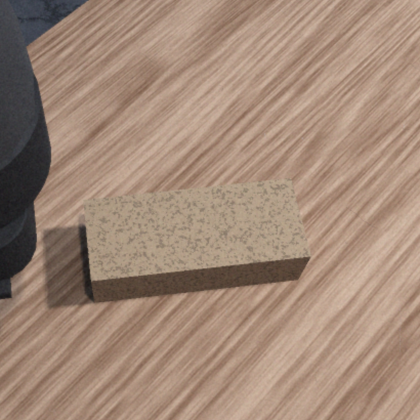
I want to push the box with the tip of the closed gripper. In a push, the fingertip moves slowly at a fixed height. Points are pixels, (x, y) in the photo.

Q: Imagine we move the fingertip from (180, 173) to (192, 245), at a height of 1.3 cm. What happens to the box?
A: It slides along with almost no turn.

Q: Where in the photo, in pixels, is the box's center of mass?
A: (192, 240)
